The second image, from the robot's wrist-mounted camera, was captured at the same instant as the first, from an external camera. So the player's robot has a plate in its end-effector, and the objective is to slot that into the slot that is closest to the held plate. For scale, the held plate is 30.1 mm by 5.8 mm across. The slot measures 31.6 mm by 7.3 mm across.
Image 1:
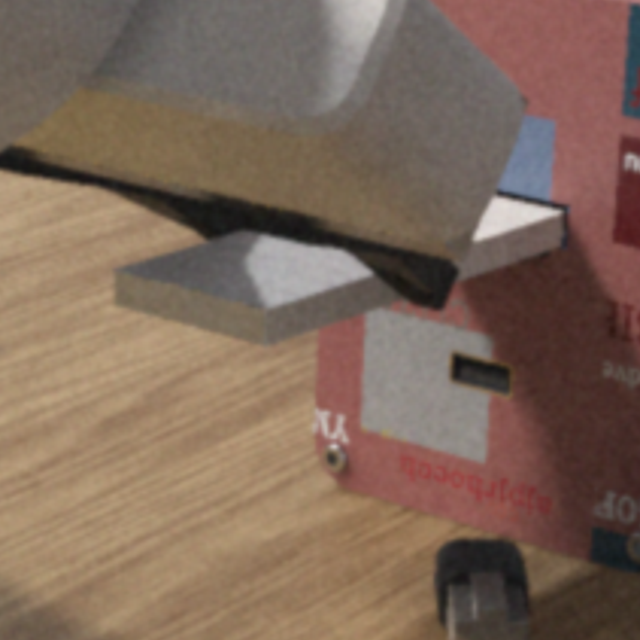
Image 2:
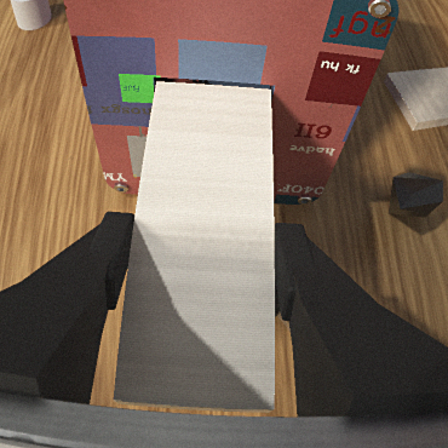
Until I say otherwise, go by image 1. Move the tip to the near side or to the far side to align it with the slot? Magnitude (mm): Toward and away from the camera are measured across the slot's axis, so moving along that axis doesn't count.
0 mm
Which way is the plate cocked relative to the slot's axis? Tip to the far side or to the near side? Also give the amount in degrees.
0 deg
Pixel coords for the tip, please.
(489, 212)
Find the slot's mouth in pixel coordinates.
(490, 209)
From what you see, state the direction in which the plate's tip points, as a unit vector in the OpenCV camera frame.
[0.60, -0.26, 0.76]
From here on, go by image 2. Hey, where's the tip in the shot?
(213, 92)
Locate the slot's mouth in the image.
(213, 90)
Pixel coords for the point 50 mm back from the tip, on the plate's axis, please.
(201, 268)
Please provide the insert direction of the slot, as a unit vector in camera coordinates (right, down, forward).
[0.03, -0.86, 0.51]
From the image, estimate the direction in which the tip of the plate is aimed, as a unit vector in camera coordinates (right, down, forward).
[0.03, -0.86, 0.51]
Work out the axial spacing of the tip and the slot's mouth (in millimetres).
0 mm
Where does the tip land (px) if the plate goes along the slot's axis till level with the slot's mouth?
(213, 91)
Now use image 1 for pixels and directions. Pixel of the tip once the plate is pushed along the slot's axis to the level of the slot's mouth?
(490, 211)
